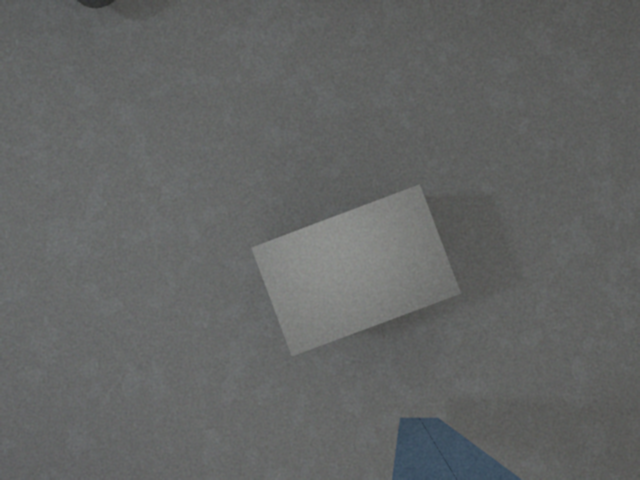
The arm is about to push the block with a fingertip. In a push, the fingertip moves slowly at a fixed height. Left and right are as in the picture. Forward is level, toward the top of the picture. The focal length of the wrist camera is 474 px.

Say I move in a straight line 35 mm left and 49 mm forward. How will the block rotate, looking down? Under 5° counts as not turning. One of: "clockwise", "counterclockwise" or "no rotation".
clockwise

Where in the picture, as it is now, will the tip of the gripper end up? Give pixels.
(305, 278)

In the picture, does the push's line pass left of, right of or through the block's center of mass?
Left of it

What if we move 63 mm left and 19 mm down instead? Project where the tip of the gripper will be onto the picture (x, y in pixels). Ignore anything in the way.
(229, 413)
